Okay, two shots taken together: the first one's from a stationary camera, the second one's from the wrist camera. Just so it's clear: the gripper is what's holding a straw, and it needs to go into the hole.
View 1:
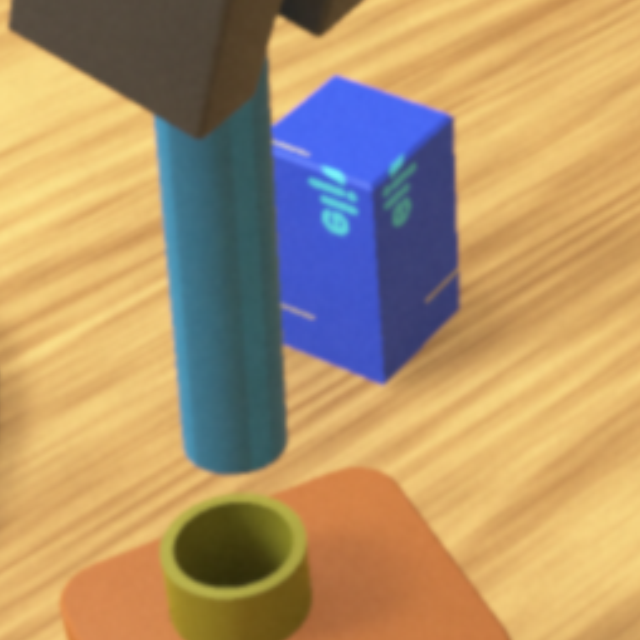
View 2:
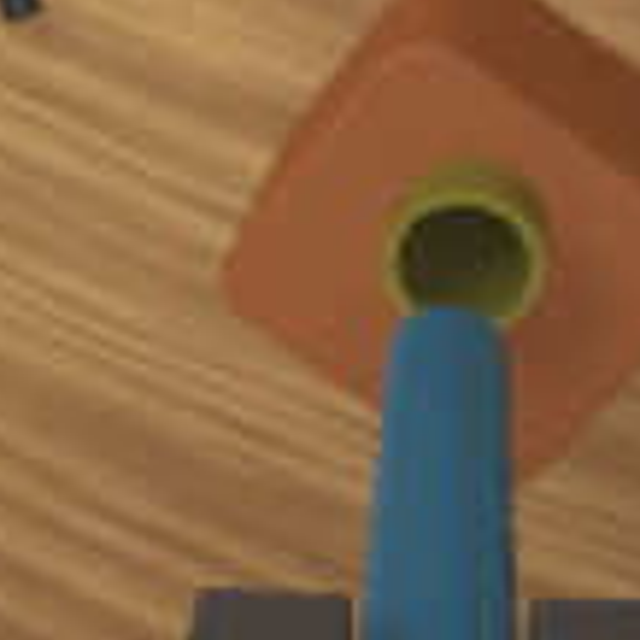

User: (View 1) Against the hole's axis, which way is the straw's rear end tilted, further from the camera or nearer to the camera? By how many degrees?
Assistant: 3 deg further
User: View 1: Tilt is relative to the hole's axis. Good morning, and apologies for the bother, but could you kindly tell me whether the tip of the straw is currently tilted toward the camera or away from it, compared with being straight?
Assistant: Toward
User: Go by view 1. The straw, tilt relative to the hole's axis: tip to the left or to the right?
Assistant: left
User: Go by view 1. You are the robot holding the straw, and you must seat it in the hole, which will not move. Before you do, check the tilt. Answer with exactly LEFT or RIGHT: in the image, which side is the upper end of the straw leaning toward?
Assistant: RIGHT
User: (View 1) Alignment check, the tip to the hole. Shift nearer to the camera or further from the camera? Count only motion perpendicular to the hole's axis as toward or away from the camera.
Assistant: further
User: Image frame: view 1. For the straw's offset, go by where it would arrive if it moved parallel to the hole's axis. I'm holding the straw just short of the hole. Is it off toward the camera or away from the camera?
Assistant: It's off toward the camera.
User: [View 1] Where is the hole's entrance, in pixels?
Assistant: (233, 544)
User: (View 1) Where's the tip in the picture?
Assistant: (235, 441)
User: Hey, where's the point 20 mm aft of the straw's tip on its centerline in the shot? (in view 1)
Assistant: (223, 270)
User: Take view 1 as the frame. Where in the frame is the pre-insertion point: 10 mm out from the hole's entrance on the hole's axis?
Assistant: (223, 473)
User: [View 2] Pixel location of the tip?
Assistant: (447, 359)
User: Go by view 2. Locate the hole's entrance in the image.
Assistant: (463, 265)
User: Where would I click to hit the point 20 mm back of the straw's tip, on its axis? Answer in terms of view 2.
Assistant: (444, 483)
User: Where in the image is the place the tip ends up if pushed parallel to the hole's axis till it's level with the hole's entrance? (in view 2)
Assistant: (462, 284)
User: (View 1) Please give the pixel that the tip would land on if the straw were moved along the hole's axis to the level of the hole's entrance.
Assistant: (249, 550)
